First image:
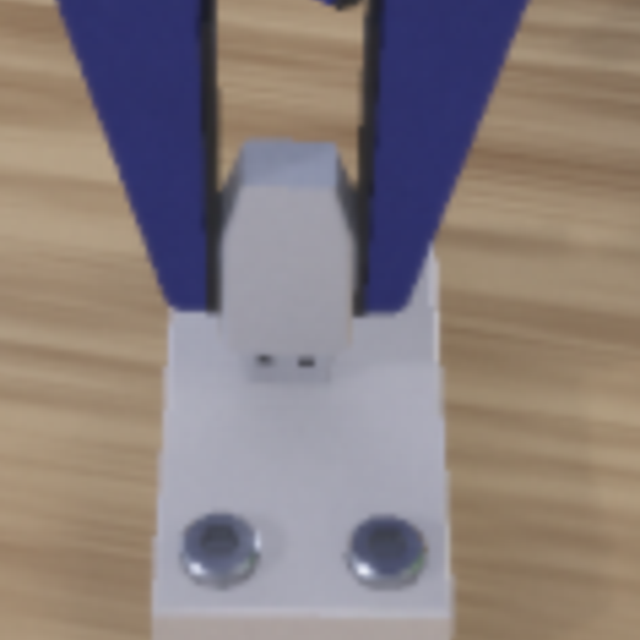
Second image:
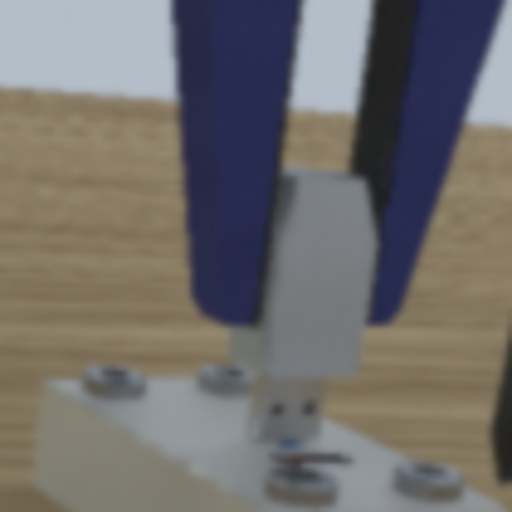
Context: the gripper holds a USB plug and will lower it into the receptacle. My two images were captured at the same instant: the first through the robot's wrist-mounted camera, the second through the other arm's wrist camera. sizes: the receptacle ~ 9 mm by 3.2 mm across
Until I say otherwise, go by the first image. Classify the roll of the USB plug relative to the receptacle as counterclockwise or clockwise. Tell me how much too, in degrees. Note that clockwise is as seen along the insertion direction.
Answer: 0 degrees
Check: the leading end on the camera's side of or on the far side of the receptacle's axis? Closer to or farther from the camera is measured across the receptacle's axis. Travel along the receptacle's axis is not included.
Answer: camera's side
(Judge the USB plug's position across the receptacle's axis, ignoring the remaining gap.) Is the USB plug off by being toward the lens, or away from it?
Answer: Toward the lens, 6 mm.
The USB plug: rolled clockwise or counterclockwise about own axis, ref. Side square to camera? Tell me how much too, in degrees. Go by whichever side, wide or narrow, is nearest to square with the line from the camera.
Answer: 0 degrees
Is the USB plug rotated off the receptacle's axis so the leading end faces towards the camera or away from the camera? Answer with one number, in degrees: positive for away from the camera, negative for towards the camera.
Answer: 0
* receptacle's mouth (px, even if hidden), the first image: (287, 328)
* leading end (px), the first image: (285, 374)
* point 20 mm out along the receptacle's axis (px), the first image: (289, 170)
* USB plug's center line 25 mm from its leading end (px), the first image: (288, 172)
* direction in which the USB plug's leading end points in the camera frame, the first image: [0.00, 0.66, 0.75]
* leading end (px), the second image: (282, 437)
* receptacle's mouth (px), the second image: (313, 459)
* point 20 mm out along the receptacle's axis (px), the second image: (342, 254)
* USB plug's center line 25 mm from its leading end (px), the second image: (317, 184)
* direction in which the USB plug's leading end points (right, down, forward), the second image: [-0.11, 0.95, 0.29]
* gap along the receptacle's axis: 0 mm
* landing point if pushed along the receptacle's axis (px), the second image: (281, 442)
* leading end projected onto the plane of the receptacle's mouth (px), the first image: (285, 377)
